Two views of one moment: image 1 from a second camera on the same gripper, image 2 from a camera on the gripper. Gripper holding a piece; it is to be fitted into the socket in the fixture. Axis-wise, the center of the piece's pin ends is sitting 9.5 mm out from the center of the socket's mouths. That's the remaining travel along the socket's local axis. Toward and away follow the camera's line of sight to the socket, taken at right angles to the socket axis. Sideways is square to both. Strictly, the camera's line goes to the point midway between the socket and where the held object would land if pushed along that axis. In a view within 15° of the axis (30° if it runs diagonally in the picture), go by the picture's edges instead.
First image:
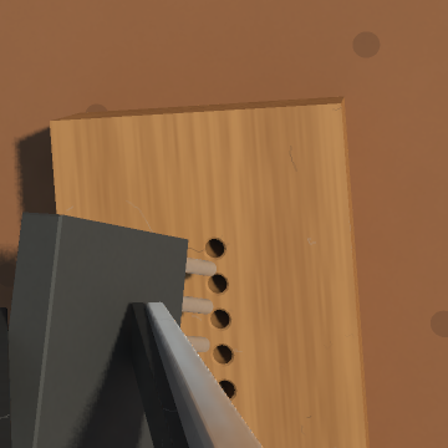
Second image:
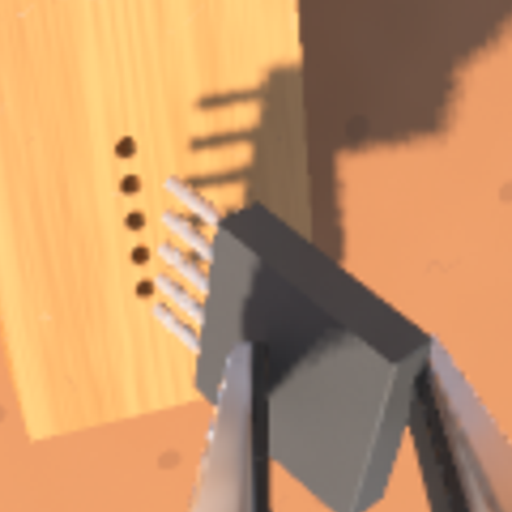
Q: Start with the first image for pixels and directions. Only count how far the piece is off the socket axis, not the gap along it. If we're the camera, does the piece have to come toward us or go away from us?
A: toward us
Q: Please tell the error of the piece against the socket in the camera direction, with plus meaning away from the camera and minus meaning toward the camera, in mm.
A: +1 mm
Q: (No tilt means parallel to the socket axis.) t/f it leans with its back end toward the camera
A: true
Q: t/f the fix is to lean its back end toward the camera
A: false
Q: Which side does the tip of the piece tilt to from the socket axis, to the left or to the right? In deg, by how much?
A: right, 29°
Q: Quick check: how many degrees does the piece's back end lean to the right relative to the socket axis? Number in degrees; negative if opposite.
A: -29
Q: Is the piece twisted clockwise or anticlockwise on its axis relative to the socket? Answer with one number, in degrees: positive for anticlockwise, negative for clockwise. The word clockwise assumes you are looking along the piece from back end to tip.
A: -4
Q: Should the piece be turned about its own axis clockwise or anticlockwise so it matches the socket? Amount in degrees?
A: anticlockwise, 4°
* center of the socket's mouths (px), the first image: (219, 319)
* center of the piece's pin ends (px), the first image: (203, 344)
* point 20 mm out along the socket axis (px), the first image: (199, 357)
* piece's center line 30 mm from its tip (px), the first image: (63, 333)
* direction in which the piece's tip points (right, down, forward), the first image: [0.65, 0.21, 0.73]
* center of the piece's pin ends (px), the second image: (164, 247)
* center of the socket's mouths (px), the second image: (137, 220)
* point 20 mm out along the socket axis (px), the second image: (181, 302)
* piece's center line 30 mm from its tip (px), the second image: (345, 401)
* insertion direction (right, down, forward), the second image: [-0.35, -0.36, 0.86]
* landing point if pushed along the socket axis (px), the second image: (144, 211)
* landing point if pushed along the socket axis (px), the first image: (212, 327)
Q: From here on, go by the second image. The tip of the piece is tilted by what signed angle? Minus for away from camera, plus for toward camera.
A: +24°
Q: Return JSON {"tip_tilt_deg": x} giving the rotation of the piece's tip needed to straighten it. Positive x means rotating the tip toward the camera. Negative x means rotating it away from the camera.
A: {"tip_tilt_deg": -24}
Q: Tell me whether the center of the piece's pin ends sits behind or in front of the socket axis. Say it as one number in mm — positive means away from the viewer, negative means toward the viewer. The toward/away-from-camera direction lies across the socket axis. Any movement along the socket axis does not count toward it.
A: -1
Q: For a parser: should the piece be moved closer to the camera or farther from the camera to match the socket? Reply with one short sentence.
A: It should be moved farther from the camera.
